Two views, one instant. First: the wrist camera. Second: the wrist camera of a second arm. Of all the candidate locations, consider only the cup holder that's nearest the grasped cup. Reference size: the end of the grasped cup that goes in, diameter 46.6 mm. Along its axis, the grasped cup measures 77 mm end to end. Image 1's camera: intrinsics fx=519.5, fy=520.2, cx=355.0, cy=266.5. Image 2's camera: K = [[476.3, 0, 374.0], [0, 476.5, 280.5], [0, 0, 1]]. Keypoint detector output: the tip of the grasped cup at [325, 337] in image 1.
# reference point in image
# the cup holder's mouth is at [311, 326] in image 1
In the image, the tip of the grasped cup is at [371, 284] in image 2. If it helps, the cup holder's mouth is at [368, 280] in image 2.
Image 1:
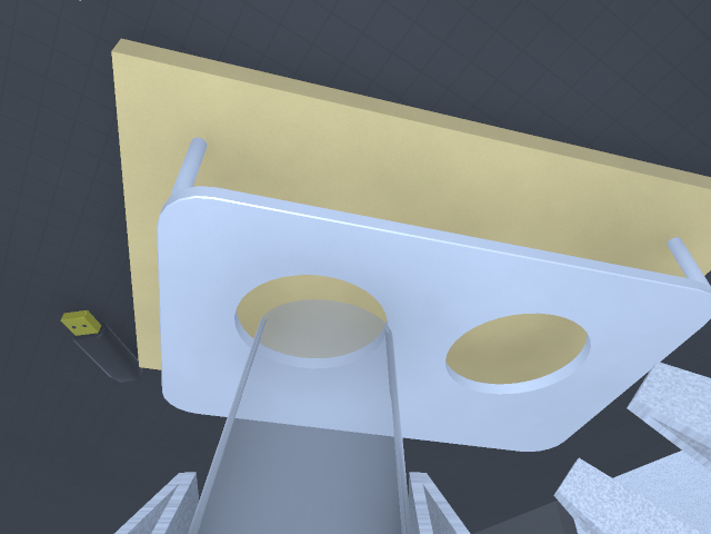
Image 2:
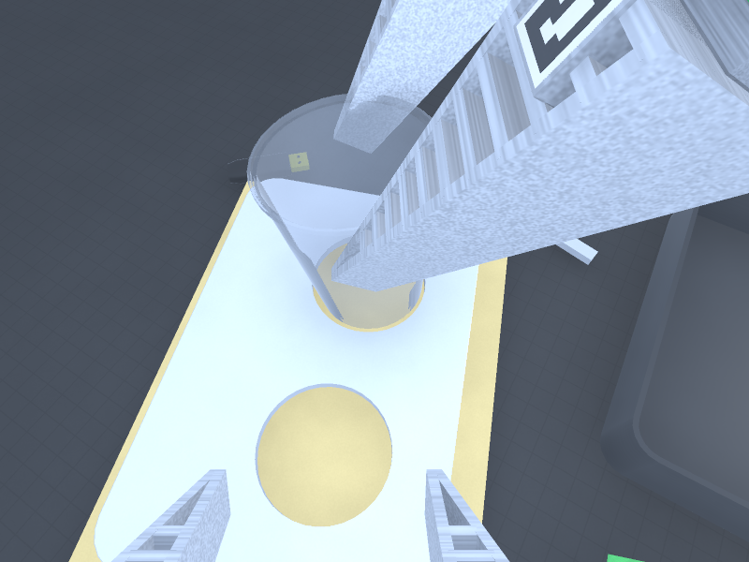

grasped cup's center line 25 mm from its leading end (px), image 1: [317, 405]
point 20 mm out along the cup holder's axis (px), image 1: [308, 375]
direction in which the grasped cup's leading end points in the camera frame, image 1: [0.07, -0.79, 0.60]
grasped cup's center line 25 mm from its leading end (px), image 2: [364, 251]
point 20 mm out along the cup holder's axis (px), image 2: [368, 257]
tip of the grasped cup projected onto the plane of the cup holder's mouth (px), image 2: [371, 289]
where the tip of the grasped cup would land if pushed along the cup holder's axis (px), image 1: [326, 324]
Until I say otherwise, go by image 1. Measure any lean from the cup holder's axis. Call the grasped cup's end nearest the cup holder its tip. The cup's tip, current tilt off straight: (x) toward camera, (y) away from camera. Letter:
x
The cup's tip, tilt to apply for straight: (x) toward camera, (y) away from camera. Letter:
y
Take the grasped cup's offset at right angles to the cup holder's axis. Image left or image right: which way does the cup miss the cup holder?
Image right
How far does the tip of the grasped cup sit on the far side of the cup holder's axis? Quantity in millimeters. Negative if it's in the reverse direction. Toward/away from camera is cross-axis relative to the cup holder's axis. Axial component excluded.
-1.7
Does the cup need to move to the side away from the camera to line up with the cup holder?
Yes
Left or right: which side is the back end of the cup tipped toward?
Left
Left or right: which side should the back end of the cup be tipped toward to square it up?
Right
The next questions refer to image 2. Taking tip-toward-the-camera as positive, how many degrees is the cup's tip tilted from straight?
4 degrees
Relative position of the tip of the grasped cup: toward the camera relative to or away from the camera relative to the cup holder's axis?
toward
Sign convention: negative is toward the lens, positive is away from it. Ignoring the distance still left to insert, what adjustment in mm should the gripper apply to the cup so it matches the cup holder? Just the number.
5.3
